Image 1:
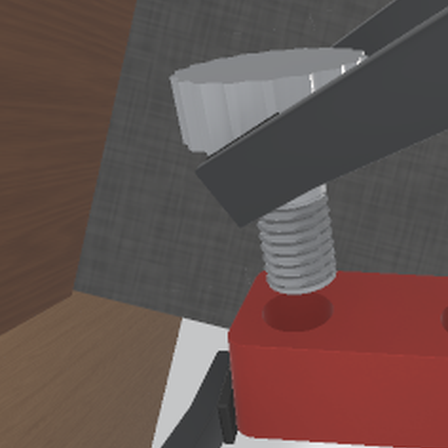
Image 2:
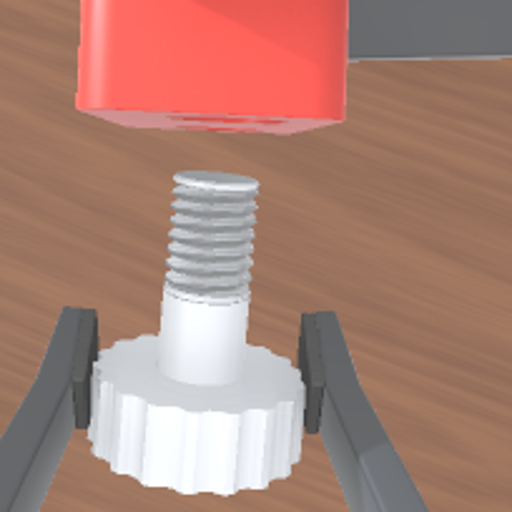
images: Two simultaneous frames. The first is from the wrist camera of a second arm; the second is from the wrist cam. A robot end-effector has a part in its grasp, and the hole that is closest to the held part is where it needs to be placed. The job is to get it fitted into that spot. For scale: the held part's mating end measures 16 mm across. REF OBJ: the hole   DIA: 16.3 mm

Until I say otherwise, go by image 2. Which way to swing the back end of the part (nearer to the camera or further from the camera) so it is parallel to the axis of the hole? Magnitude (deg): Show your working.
If it were straight, the part would be seen about 92° from end-on
It's seen about 97° from end-on
Its back end leans 97 - 92 = 5° further from the camera, so its tip points nearer to the camera
Final answer: Nearer, 5°
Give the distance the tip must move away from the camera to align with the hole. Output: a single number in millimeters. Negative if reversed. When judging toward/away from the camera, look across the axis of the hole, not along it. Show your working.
Image 2: tip at [216, 177], hole at [220, 129]
Image 1: tip at [302, 277], hole at [297, 310]
Let g be the gap along the axis, d the offset away from image 2's camera, and s the offset to the right in image 2
s ≈ -0.3 mm
In image 2 it looks 8.6 mm out along the axis: 1.0 g + 0.03 d = 8.6
In image 1 it looks 1.4 mm across the axis (right is positive): -0.98 d - 0.21 s = 1.4
Solving: g = 8.6 mm, d = -1.4 mm
Final answer: +1.4
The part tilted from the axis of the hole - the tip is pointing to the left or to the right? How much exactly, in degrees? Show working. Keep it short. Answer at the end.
Tip at [216, 177]
30 mm back along its center line: [202, 342]
If it were straight, that would be at [209, 347]
The difference has a component of 7.4 px to the left
At about 5.61 px/mm, that's 7.4 / 5.61 = 1.3 mm
Its back end leans asin(1.3 / 30) = 2° that way, so its tip points to the right
Final answer: Right, 2°
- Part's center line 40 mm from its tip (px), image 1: [276, 102]
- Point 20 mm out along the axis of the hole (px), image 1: [294, 233]
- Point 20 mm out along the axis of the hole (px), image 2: [215, 240]
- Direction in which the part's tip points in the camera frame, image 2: [0.09, -1.00, -0.04]
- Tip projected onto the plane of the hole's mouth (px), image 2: [218, 128]
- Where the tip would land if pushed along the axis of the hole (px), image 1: [304, 310]
